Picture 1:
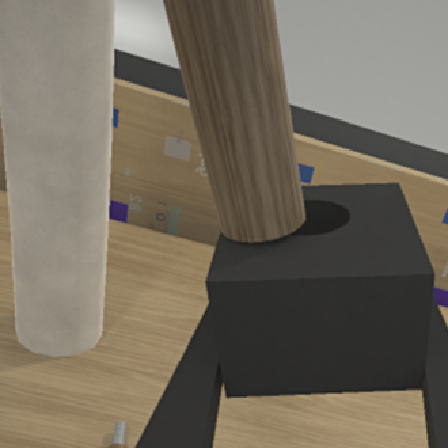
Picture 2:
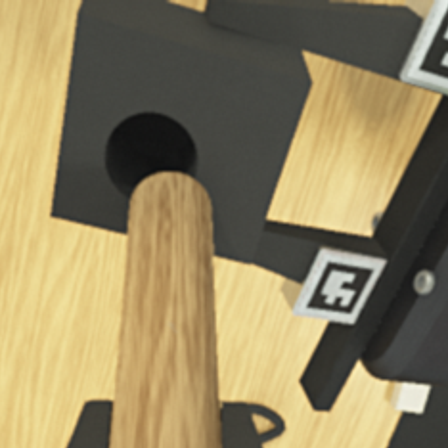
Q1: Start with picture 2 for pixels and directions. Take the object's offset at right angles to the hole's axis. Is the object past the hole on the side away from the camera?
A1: Yes

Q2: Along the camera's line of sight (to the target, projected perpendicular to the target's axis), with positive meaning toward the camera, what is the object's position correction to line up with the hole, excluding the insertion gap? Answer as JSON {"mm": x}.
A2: {"mm": 7.7}

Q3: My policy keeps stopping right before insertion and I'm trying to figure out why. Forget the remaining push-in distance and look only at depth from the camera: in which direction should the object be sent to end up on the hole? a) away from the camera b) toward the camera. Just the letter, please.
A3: b

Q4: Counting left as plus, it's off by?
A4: -3.9 mm

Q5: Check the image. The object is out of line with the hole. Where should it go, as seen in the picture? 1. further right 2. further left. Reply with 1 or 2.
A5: 2

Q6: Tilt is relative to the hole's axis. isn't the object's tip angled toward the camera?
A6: yes

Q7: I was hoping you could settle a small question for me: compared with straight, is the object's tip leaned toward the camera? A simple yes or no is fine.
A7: Yes
